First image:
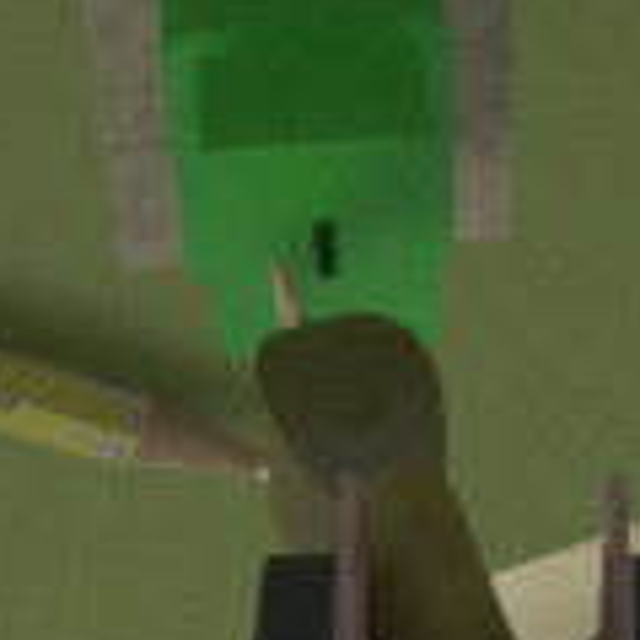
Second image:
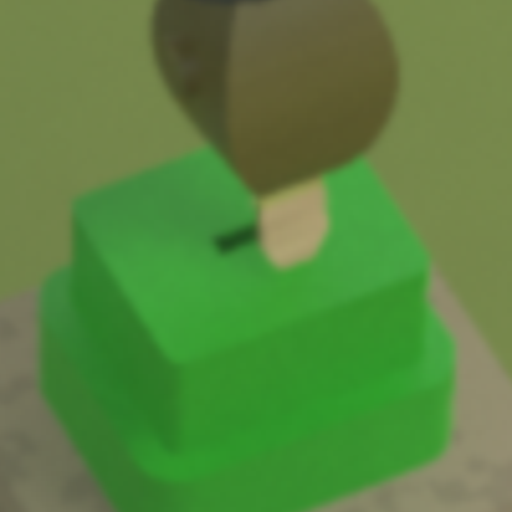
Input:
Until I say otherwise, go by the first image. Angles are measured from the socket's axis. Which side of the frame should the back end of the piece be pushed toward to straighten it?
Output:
Left

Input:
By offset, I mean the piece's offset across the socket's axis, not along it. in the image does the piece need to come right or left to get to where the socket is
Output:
right

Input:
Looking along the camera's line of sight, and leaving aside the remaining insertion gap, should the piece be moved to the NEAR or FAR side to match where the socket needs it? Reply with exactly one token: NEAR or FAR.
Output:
NEAR

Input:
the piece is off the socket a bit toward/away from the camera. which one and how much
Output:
away, 1.3 mm

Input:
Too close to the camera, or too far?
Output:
Too far.
